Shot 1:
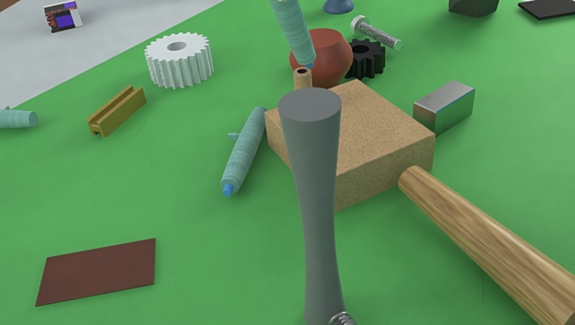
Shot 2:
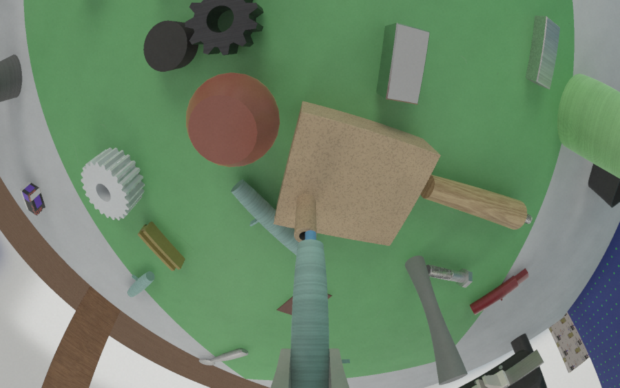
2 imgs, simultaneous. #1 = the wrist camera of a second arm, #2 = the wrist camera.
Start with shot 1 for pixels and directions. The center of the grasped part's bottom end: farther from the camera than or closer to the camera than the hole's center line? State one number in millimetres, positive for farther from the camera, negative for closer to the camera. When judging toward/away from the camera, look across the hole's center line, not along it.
1.0
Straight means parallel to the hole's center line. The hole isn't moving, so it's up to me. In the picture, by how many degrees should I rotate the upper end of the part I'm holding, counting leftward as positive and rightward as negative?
-14.0°
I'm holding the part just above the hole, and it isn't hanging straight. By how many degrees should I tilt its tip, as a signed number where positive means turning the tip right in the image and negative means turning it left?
-14.0°
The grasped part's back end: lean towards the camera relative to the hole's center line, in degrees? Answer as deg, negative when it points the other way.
12.7
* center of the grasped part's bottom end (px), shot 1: (309, 66)
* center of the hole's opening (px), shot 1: (302, 71)
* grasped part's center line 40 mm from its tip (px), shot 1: (284, 3)
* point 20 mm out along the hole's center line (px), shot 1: (299, 35)
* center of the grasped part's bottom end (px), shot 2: (310, 232)
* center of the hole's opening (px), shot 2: (305, 236)
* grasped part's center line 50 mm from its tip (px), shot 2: (309, 365)
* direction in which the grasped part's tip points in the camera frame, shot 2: [0.01, -0.79, 0.62]
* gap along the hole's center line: 2.0 mm
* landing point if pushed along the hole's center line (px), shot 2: (310, 229)
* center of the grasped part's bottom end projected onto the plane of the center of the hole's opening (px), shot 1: (310, 69)
